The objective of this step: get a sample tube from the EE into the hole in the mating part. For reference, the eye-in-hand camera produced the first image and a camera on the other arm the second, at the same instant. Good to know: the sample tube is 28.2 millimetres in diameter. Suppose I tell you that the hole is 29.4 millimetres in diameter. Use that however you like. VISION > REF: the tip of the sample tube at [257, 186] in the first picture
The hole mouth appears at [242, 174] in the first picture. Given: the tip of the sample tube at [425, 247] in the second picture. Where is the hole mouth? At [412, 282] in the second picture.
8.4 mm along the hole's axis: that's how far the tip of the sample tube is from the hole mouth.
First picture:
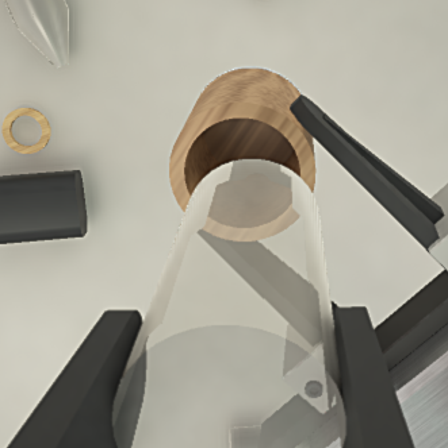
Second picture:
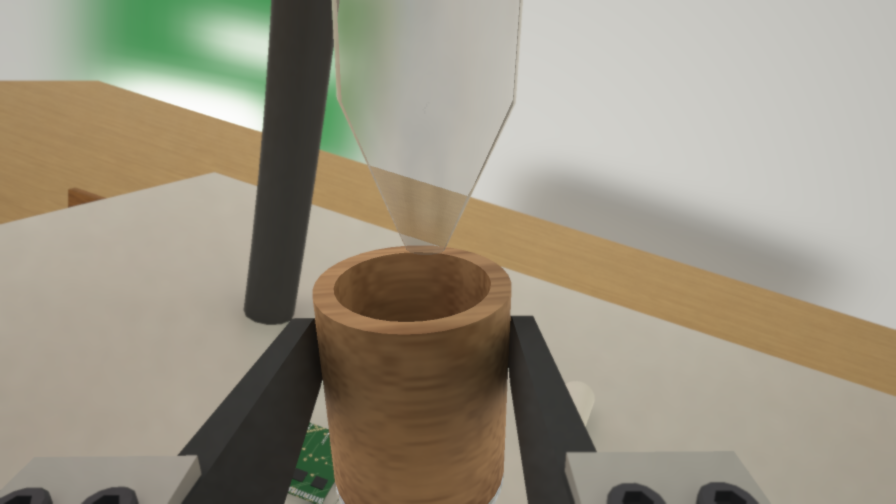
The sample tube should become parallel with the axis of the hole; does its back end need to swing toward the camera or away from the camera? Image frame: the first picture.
Away

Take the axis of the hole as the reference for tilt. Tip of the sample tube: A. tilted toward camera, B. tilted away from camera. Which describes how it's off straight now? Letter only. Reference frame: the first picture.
B

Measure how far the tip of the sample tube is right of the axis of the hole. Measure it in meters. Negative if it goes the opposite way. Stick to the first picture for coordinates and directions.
0.0041
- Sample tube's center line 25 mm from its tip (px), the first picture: [253, 223]
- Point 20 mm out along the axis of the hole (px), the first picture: [236, 203]
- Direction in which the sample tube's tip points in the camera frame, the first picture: [0.00, -0.37, 0.93]
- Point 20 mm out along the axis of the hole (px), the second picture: [408, 178]
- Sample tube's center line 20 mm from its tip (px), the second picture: [426, 133]
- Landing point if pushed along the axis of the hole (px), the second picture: [426, 289]
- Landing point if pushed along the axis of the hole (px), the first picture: [258, 175]

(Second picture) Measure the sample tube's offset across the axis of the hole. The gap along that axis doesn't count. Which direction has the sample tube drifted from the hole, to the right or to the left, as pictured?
It has drifted to the right.

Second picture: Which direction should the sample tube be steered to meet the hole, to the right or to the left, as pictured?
It should be steered to the left.

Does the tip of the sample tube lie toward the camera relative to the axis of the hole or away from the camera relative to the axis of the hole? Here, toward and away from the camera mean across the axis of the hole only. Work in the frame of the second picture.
Toward

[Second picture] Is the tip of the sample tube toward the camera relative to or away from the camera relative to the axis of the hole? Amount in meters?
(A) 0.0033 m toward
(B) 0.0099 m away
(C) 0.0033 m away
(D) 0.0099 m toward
A
